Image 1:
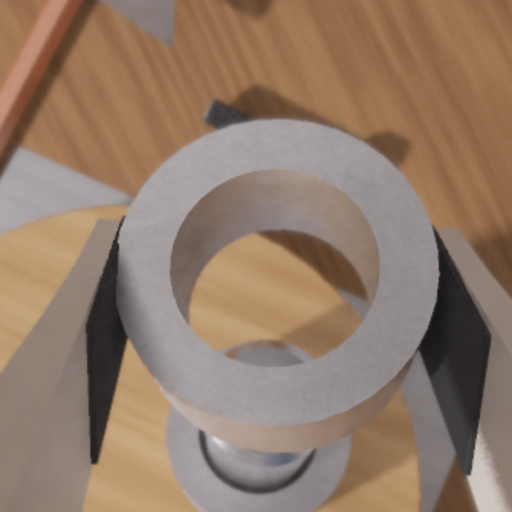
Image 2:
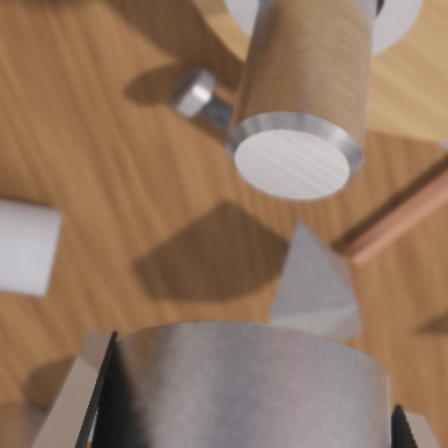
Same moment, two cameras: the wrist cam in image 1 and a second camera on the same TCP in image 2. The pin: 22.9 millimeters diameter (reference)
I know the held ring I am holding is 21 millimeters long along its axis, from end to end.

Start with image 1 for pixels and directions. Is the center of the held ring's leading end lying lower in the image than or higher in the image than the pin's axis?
higher
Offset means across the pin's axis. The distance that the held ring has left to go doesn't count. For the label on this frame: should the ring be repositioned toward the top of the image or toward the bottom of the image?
Bottom
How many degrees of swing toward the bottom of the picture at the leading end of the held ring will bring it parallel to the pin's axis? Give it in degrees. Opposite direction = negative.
-2
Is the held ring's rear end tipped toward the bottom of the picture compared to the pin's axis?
no
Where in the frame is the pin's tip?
(267, 400)
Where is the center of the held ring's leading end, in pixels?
(278, 313)
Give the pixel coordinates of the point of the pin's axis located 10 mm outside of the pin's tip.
(270, 390)
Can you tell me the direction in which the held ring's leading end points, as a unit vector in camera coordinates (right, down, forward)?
[0.08, 0.31, 0.95]
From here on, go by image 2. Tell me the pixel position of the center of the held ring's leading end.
(248, 373)
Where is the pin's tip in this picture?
(291, 166)
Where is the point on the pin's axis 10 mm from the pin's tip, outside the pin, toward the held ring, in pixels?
(283, 217)
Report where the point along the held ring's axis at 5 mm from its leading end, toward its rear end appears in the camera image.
(244, 408)
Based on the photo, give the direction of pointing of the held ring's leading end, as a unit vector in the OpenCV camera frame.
[0.10, -0.81, 0.58]
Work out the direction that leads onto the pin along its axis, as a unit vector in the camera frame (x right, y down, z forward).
[0.17, -0.77, 0.61]
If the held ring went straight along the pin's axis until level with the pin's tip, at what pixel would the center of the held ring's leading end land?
(279, 189)
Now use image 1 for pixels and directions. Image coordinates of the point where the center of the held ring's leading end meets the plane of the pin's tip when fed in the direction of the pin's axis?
(268, 359)
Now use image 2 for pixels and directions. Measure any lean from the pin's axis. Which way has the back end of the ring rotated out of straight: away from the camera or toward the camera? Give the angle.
Away from the camera, 3°
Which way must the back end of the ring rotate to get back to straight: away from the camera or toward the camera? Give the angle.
Toward the camera, 3°
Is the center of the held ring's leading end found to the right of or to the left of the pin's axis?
left
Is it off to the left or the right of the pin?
left
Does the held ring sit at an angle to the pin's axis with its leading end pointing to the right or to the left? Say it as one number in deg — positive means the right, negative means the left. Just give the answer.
-4
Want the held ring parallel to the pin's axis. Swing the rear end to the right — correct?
no
